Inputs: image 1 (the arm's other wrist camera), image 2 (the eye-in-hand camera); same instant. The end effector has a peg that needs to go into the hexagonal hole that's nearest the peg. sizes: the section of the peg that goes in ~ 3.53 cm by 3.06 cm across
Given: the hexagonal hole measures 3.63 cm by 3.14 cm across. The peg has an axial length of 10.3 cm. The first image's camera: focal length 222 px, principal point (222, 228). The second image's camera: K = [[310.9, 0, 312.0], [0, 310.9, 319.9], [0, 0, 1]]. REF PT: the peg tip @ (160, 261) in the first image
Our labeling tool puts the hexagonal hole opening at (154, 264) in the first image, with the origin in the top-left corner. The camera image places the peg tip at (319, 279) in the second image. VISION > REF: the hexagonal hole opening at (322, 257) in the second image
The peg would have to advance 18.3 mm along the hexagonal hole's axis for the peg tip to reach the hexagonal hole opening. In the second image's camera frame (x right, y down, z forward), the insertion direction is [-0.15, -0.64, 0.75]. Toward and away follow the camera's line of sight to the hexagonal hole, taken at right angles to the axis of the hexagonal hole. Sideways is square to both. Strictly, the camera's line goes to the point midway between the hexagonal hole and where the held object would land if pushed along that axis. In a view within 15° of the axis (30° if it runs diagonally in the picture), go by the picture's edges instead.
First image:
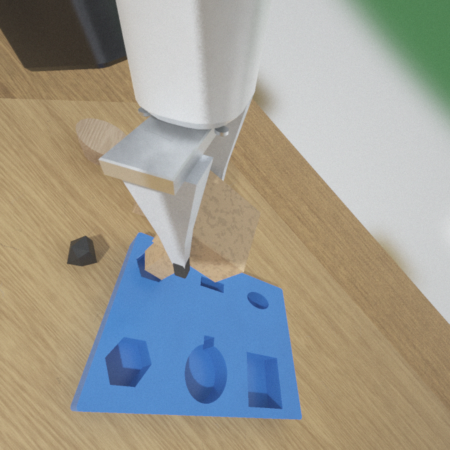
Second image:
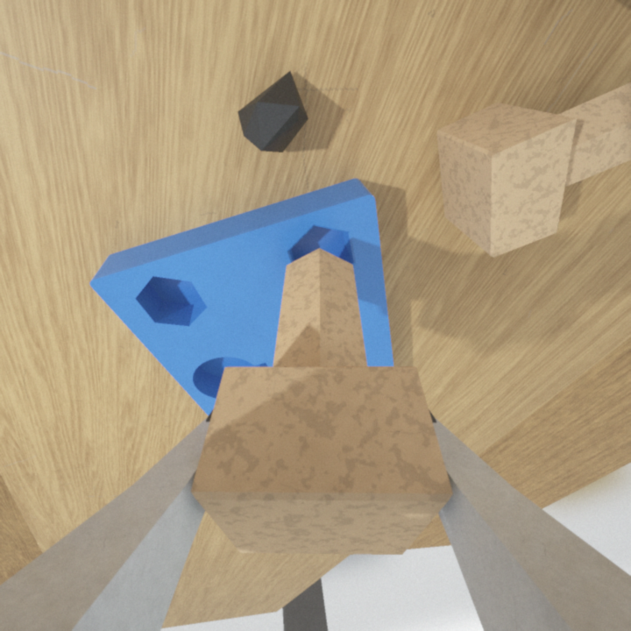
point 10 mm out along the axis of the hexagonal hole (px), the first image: (158, 260)
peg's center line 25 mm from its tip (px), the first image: (171, 253)
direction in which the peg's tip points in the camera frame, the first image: [-0.58, 0.37, 0.73]
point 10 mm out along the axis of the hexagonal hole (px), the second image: (326, 267)
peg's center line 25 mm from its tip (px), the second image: (319, 314)
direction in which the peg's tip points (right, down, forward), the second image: [0.01, -0.69, 0.73]
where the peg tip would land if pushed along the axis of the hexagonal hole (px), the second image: (313, 260)
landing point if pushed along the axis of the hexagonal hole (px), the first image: (153, 269)
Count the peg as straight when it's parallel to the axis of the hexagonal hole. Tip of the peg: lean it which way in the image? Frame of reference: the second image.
Left
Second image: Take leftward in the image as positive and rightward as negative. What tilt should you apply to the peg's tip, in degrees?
10°
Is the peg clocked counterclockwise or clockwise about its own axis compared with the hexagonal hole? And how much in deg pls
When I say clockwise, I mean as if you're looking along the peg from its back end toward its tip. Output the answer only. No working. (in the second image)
13 deg clockwise
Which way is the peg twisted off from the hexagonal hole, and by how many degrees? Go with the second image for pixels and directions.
Clockwise, 13°
